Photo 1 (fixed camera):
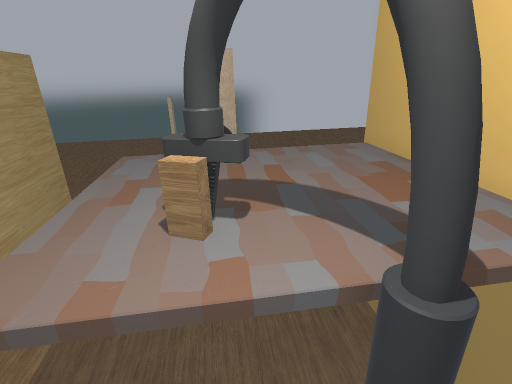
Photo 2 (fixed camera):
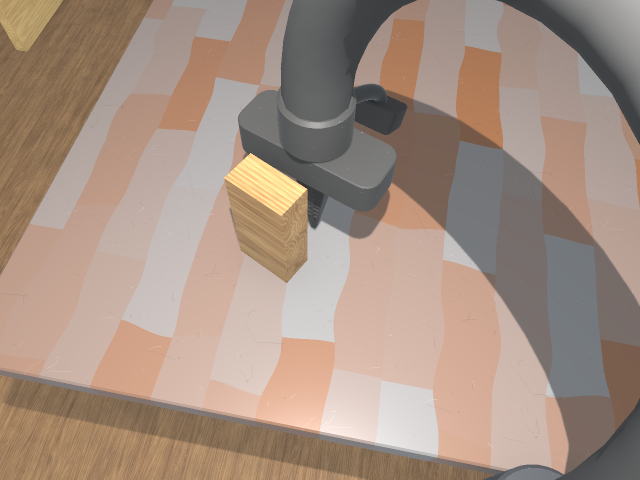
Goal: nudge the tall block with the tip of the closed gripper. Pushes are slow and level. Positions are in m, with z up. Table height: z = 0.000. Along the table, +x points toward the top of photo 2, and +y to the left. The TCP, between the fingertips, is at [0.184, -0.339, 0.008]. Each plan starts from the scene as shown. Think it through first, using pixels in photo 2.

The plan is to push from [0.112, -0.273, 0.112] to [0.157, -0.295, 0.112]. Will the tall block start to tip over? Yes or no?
Center of mass: [270, 223]
Path: [234, 232] to [263, 187]
The push is 0.112 m up, and the edge of the base is 0.017 m past the center of mass.
Tipping takes table friction over about 0.2, and most tables have more.
Answer: Yes

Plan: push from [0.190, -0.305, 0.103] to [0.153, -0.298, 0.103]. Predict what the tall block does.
Center of mass: [270, 223]
Path: [277, 164] to [267, 197]
The push is 0.103 m up, and the edge of the base is 0.020 m past the center of mass.
Tipping takes table friction over about 0.2, and most tables have more.
Answer: It starts to tip over.
